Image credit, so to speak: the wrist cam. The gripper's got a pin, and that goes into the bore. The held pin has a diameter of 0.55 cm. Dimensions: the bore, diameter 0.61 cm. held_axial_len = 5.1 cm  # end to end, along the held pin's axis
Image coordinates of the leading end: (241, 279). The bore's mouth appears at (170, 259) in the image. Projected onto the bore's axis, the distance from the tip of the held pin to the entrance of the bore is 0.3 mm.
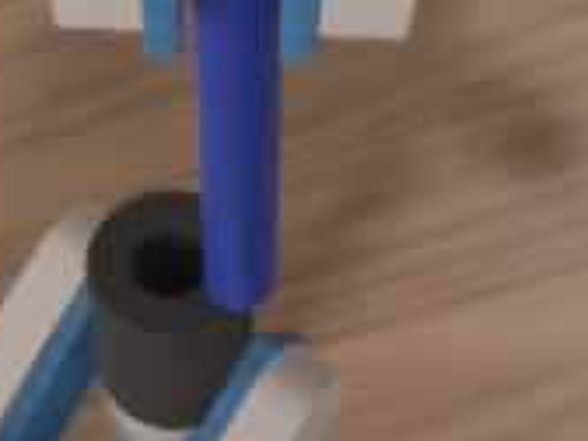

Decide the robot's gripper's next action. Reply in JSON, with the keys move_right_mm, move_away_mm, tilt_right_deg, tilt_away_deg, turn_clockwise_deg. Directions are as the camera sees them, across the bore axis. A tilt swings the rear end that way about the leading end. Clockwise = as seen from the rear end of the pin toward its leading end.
{"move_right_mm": -5.4, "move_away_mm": 2.0, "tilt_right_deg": 1, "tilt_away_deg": -3, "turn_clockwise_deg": 0}
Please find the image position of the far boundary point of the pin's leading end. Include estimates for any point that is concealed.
(240, 248)
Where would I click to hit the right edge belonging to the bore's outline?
(209, 258)
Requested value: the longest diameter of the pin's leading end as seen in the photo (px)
73 px
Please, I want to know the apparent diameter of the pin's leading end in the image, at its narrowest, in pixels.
62 px
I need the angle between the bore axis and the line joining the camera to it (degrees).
30°
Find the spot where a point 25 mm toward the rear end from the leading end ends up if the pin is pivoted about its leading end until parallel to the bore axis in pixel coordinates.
(245, 83)
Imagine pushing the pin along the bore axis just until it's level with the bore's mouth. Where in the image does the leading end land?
(241, 281)
